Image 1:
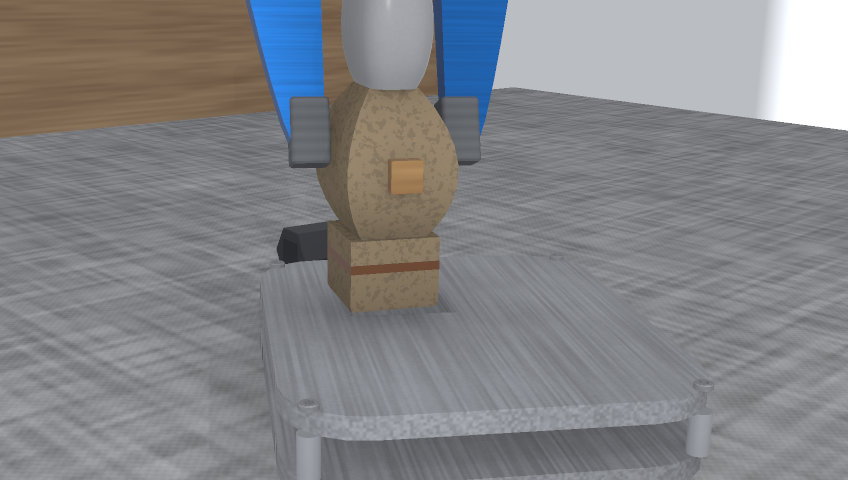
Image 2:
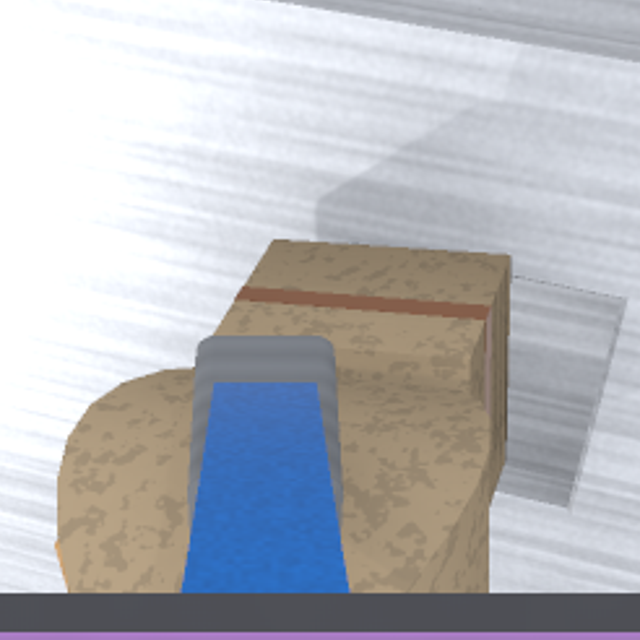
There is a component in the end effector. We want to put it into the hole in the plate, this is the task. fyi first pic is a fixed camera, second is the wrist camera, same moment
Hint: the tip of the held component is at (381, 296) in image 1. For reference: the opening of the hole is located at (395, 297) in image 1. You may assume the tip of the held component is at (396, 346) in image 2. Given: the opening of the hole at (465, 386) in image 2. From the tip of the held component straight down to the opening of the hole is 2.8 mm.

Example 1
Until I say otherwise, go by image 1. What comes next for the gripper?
Roll the component 8.3 degrees clockwise, as seen from its tail end. Move the component 3.6 mm right and 7.8 mm away from the camera. Then guide it straight in.
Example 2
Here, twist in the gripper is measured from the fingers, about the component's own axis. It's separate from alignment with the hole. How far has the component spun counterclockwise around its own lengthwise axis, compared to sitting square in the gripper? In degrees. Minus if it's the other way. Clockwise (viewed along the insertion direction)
6.6
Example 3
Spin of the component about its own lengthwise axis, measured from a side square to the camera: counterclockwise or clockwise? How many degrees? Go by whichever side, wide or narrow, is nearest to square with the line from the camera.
Counterclockwise, 17.4 degrees
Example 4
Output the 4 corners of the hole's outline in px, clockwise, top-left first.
(340, 285), (433, 282), (453, 311), (352, 315)
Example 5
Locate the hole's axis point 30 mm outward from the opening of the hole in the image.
(397, 186)
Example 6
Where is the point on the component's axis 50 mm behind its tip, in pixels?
(384, 101)
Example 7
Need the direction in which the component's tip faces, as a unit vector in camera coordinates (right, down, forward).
[-0.03, 0.97, 0.25]
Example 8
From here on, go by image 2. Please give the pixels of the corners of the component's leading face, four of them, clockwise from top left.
(282, 239), (507, 254), (503, 446), (302, 425)
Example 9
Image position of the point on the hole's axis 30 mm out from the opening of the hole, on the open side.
(389, 581)
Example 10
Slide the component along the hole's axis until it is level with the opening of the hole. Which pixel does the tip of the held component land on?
(403, 331)
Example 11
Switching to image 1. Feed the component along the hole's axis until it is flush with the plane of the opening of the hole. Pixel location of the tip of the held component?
(381, 306)
